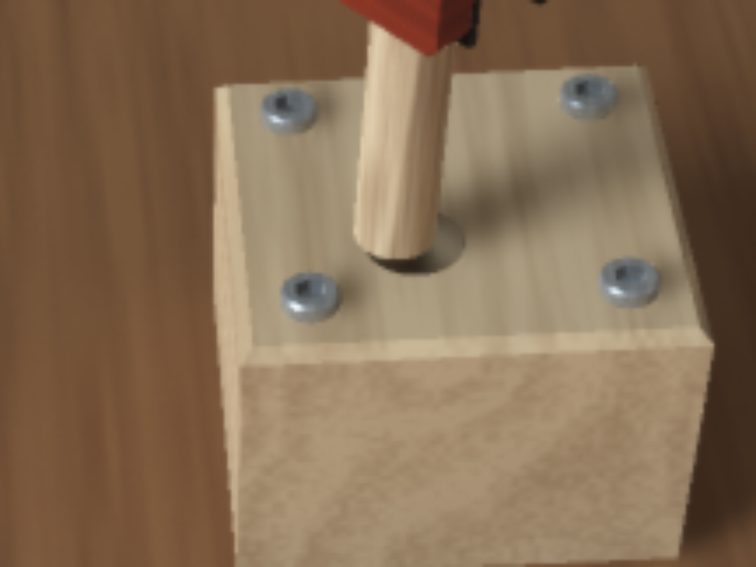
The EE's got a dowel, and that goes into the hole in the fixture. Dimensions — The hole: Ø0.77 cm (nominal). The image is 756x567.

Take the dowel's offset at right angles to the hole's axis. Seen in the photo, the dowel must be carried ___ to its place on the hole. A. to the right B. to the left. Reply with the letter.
A
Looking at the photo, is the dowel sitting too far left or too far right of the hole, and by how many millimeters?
Too far left, 1.5 mm
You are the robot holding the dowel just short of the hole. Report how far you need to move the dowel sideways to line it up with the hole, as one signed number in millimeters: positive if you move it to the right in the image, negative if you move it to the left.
+1.5 mm
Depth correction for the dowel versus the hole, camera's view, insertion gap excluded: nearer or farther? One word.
farther
